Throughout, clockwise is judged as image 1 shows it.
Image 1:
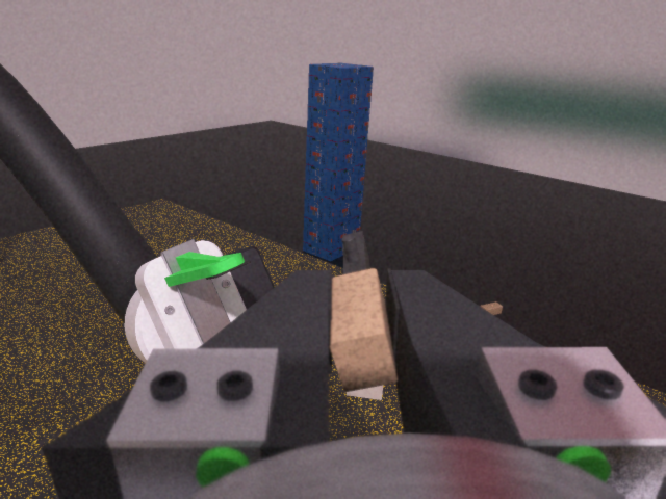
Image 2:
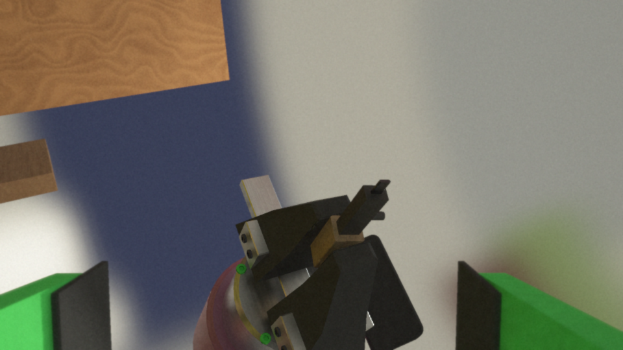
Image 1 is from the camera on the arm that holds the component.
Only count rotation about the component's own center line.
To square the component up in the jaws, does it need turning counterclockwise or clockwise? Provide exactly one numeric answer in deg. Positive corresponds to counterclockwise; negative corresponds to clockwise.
-15
